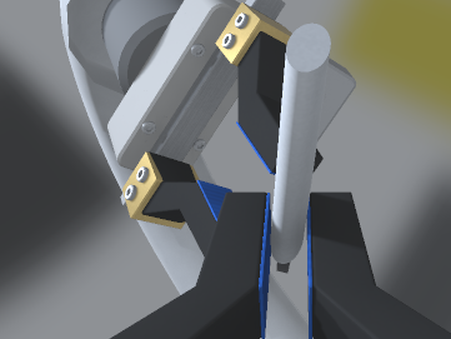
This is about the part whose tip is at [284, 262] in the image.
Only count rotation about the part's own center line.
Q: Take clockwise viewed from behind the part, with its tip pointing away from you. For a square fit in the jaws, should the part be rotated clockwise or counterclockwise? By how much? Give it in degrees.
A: Counterclockwise, 12°
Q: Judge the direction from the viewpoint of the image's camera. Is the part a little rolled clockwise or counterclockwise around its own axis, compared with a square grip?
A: Clockwise
